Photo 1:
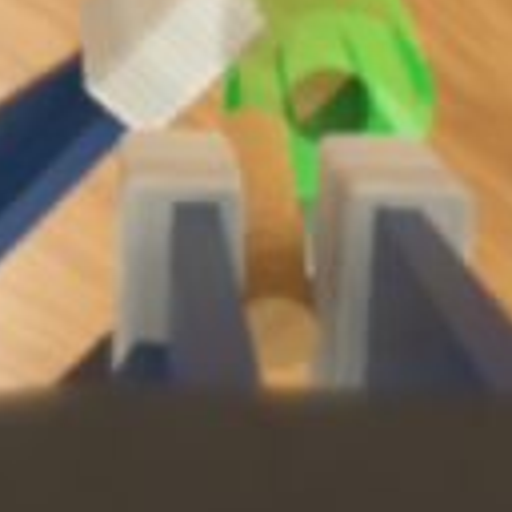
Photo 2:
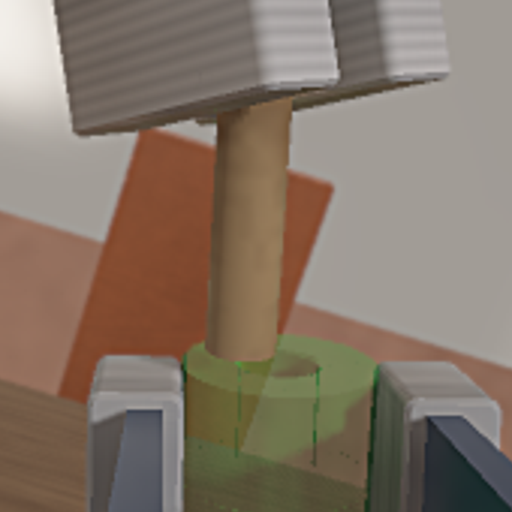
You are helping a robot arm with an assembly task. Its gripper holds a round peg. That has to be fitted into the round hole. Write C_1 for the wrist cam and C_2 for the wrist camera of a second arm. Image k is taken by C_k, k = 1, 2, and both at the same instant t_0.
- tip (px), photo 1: [249, 138]
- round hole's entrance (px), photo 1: [328, 107]
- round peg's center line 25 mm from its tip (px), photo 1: [269, 298]
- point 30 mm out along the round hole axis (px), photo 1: [373, 285]
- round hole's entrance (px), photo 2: [279, 363]
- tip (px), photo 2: [240, 349]
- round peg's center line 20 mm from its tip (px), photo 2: [252, 142]
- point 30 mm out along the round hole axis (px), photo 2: [292, 64]
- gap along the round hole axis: 3 mm
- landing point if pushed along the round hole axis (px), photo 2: [239, 383]
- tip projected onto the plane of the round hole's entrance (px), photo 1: [247, 121]
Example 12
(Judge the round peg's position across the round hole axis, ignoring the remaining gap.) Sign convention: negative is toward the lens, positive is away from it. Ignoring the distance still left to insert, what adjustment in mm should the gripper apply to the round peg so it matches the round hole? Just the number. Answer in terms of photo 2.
7
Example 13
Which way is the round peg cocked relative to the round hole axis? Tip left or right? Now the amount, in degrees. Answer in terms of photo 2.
left, 1.3 degrees
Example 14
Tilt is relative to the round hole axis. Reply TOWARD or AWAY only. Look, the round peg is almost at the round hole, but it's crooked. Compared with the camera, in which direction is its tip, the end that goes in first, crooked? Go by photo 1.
TOWARD
